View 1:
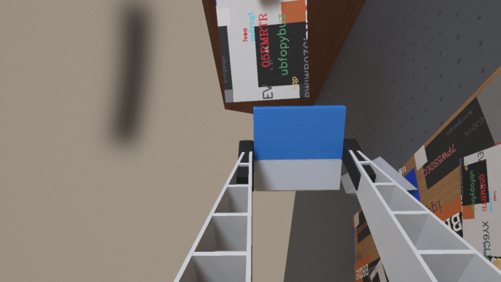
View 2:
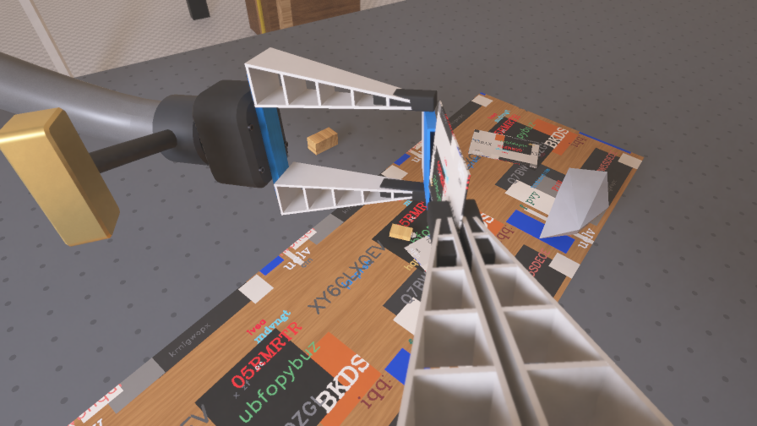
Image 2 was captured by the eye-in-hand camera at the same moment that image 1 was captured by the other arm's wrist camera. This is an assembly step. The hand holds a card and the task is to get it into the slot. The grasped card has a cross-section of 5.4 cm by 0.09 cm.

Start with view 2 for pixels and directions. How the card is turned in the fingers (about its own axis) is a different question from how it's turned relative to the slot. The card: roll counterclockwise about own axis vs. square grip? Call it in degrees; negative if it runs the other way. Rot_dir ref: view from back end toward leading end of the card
-6
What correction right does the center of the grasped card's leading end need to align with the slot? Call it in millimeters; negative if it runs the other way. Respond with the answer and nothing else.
-3.6
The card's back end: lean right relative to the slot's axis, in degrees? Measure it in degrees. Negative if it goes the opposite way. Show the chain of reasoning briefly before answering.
Leading end at (434,146)
50 mm back along its center line: (446,189)
If it were straight, that would be at (442,194)
The difference has a component of 4.9 px right
At about 2.08 px/mm, that's 4.9 / 2.08 = 2.4 mm
Its back end leans asin(2.4 / 50) = 3° that way, so its leading end points left
So: +3
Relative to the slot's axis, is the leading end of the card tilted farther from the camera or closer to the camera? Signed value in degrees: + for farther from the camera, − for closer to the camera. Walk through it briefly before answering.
Leading end at (434,146)
50 mm back along its center line: (446,189)
If it were straight, that would be at (442,194)
The difference has a component of 4.5 px closer to the camera
At about 1.69 px/mm, that's 4.5 / 1.69 = 2.7 mm
Its back end leans asin(2.7 / 50) = 3° that way, so its leading end points farther from the camera
So: +3
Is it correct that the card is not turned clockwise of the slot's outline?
No
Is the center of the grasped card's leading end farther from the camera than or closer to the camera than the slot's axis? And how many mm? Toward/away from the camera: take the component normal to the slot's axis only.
closer, 20.6 mm
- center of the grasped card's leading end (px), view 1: (266,100)
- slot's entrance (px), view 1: (298,106)
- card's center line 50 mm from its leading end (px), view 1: (261,17)
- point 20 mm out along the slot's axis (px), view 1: (299,74)
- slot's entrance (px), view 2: (432,173)
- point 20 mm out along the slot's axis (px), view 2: (434,191)
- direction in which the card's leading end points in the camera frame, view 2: [-0.01, -0.55, 0.84]
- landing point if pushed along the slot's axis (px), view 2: (433,142)
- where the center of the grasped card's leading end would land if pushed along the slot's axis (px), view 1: (266,106)
